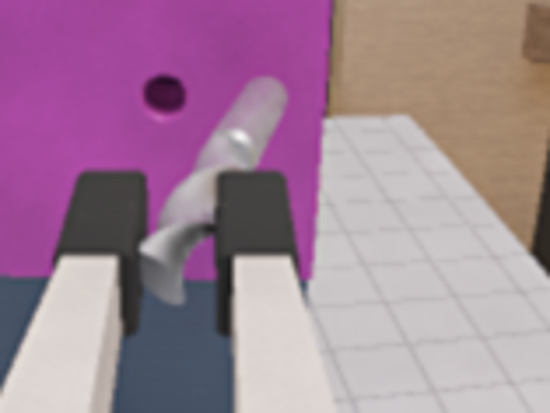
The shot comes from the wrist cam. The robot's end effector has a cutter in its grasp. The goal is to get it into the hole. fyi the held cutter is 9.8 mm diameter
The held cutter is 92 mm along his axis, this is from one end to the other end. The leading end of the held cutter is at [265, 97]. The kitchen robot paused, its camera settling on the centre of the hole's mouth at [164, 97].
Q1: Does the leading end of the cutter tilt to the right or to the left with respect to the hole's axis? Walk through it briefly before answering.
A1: Leading end at [265, 97]
50 mm back along its center line: [219, 173]
If it were straight, that would be at [279, 195]
The difference has a component of 60.1 px to the left
At about 5.81 px/mm, that's 60.1 / 5.81 = 10.3 mm
Its back end leans asin(10.3 / 50) = 12° that way, so its leading end points to the right
Answer: right
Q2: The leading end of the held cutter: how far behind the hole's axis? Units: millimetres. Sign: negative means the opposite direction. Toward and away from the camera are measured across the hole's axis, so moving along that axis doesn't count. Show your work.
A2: Leading end at [265, 97], hole at [164, 97]
Gap along the axis ≈ 7.2 mm
Pushed straight in, it lands at [263, 86]
Its miss has a component of 10.1 px toward the viewer
Scale that way ≈ 4.17 px/mm
Offset = 10.1 / 4.17 = 2.4 mm
Answer: -2.4
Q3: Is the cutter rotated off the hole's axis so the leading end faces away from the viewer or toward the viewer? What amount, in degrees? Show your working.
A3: Leading end at [265, 97]
50 mm back along its center line: [219, 173]
If it were straight, that would be at [279, 195]
The difference has a component of 18.6 px toward the viewer
At about 5.27 px/mm, that's 18.6 / 5.27 = 3.5 mm
Its back end leans asin(3.5 / 50) = 4° that way, so its leading end points away from the viewer
Answer: 4 degrees away
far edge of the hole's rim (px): [165, 117]
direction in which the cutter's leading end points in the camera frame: [0.23, -0.37, 0.90]
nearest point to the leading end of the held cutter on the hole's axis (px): [163, 108]
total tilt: 13 degrees
